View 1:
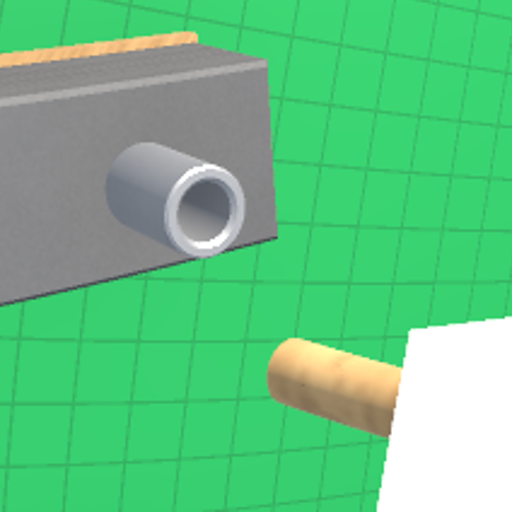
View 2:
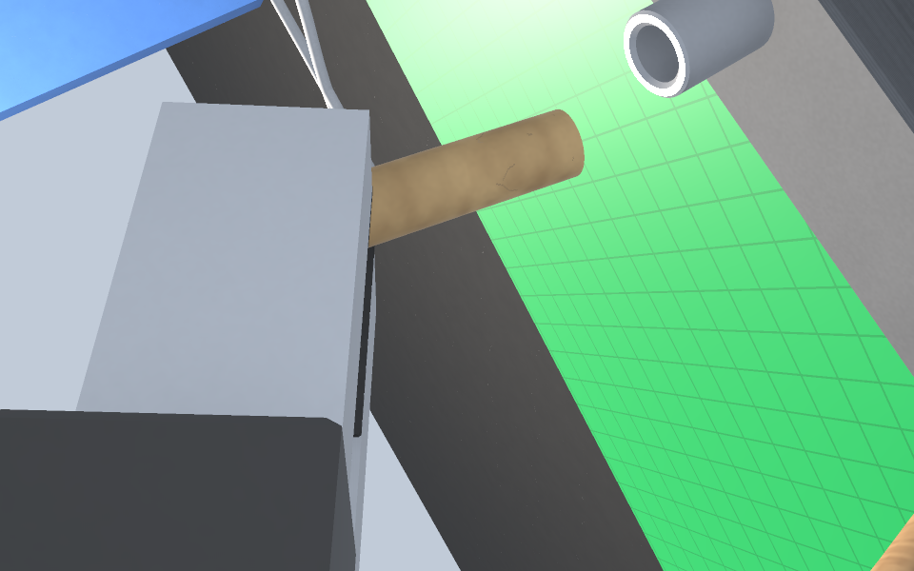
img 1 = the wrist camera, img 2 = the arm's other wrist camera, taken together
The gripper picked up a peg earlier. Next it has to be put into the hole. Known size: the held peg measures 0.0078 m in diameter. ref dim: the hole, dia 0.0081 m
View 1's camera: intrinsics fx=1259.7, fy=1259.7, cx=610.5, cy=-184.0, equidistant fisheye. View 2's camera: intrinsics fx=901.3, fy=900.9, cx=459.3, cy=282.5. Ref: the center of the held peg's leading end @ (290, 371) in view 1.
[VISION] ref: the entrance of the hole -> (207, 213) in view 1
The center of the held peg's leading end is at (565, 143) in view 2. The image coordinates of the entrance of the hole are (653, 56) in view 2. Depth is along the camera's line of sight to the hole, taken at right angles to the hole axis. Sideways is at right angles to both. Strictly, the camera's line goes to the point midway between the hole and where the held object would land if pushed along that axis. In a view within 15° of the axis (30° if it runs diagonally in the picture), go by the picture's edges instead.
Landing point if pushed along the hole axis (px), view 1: (173, 309)
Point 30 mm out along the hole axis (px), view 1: (355, 272)
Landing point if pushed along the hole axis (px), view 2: (725, 52)
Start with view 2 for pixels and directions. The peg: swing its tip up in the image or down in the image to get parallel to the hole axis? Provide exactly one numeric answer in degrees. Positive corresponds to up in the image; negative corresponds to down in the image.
10
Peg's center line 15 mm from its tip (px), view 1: (396, 403)
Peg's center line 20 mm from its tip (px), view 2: (401, 197)
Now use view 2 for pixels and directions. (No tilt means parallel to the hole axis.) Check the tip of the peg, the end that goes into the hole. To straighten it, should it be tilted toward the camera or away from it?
Away from it
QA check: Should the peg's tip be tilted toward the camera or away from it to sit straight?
The tip should be tilted 3° away from the camera.
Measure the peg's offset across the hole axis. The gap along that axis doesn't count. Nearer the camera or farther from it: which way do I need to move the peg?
Farther from it.
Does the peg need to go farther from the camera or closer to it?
Farther from the camera, by 12.7 mm.
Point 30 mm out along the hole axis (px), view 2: (473, 155)
